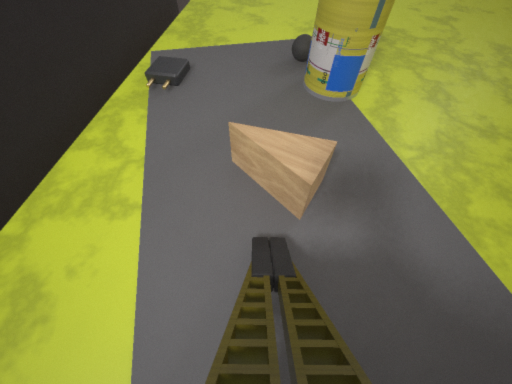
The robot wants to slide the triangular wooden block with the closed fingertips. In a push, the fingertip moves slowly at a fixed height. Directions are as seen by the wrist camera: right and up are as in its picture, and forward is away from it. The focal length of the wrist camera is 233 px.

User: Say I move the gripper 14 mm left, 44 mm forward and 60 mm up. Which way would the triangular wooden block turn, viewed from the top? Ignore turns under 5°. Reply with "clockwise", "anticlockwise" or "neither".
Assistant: clockwise

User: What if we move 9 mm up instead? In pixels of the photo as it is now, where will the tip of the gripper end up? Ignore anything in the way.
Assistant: (268, 230)

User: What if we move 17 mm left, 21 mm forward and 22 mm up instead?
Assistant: (244, 209)

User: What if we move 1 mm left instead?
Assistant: (267, 244)
